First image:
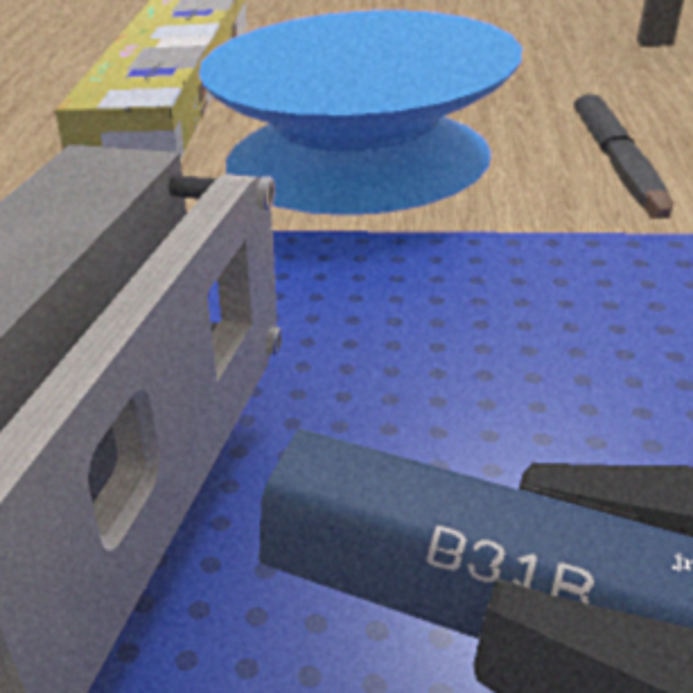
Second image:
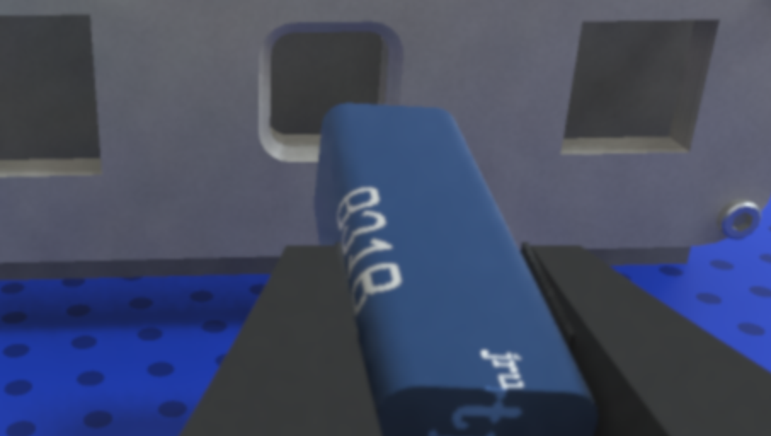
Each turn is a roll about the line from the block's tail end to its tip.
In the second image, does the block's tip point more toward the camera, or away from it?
Away
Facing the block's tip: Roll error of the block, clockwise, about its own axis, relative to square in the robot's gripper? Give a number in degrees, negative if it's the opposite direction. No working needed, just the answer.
-3
